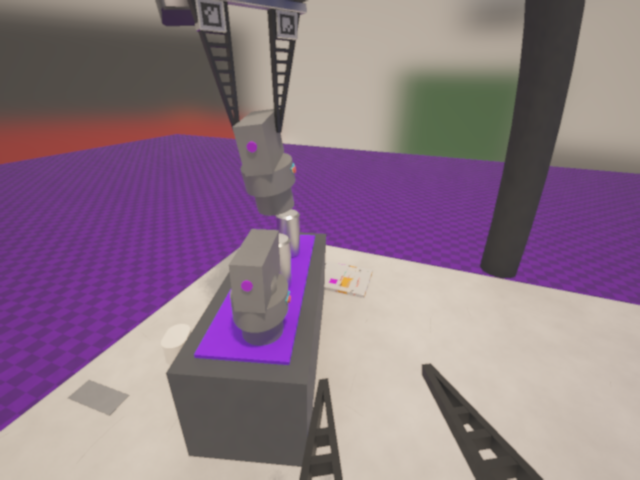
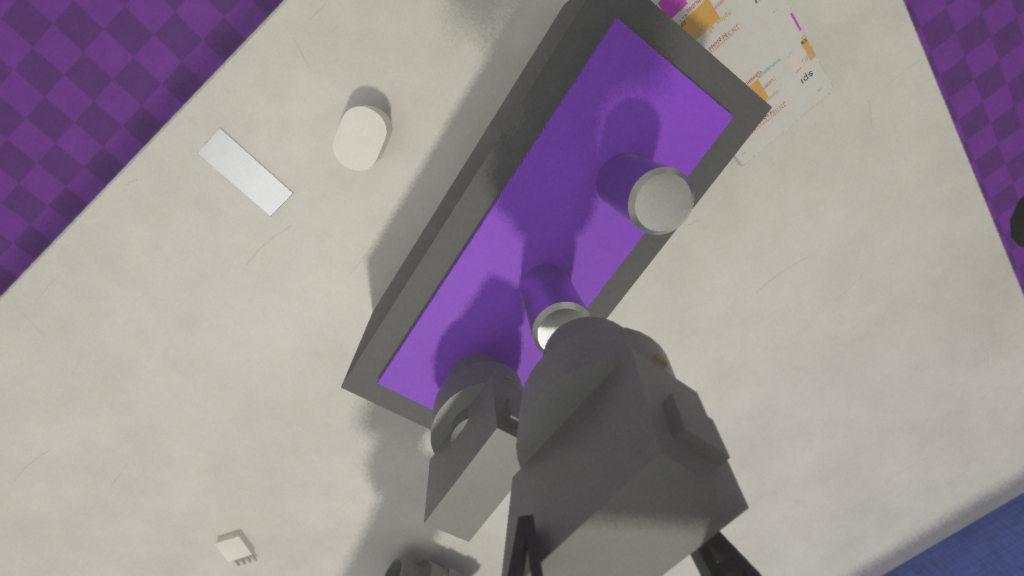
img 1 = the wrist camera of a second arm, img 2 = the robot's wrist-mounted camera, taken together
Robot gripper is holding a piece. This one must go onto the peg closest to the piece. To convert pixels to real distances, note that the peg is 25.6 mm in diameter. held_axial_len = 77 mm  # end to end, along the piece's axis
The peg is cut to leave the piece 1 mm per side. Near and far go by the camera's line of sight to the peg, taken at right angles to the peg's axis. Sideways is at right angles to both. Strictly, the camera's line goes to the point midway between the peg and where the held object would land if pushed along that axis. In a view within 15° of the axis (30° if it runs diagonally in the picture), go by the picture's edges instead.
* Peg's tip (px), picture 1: (276, 238)
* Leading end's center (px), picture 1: (276, 206)
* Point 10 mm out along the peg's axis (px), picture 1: (275, 228)
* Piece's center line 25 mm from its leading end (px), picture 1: (270, 180)
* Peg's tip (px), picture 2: (564, 332)
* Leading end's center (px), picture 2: (589, 358)
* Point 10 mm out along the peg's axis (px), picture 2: (569, 344)
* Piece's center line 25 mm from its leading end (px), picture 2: (595, 402)
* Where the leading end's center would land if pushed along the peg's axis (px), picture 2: (572, 322)
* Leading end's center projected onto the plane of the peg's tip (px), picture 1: (277, 235)

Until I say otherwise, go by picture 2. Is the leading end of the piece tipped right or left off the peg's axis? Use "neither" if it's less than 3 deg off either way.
Right

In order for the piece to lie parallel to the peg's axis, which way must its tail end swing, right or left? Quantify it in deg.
10 deg right

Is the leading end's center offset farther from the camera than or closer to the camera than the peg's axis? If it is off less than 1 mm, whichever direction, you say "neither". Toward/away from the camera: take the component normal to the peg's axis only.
Closer

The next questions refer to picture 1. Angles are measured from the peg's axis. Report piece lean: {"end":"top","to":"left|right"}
{"end":"top","to":"left"}
